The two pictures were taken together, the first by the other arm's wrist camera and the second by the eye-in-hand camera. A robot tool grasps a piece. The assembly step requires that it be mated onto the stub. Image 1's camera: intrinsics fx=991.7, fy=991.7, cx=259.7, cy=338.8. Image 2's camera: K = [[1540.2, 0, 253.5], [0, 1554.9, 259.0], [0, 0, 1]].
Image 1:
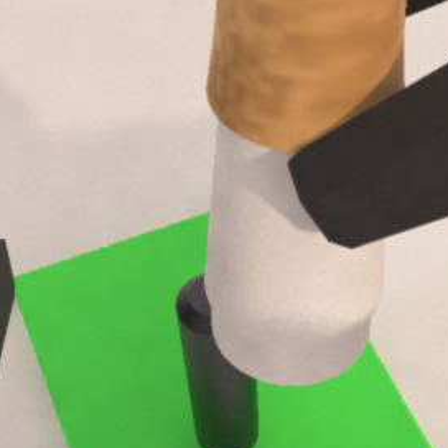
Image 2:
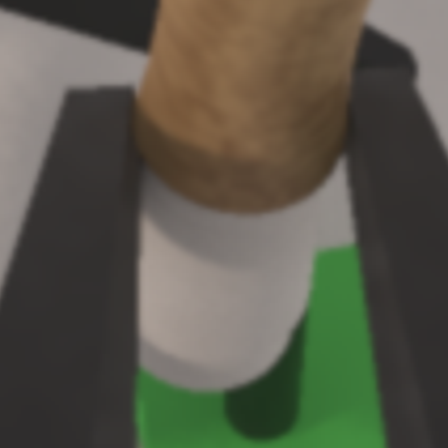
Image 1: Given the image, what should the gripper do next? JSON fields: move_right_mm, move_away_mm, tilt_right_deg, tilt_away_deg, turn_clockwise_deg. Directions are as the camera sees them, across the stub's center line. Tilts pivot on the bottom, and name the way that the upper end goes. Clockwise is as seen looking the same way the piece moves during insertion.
{"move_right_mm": -9.7, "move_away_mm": 5.9, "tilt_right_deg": -2, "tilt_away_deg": -6, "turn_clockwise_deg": 0}
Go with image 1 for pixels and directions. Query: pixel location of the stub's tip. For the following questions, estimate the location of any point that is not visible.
(213, 294)
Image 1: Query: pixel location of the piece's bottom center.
(290, 324)
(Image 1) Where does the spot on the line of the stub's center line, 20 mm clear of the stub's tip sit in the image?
(203, 192)
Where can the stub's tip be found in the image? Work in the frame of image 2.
(268, 250)
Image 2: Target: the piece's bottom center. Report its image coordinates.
(203, 309)
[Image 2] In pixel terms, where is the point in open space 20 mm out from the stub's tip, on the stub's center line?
(272, 142)
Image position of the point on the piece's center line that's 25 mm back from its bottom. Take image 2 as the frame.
(227, 186)
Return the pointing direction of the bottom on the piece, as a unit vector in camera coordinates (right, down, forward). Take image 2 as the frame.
[-0.12, 0.50, 0.86]
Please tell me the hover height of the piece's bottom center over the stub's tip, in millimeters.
1.3
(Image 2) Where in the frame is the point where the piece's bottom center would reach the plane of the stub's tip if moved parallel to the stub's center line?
(203, 315)
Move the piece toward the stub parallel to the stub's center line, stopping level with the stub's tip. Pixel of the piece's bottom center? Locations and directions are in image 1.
(290, 329)
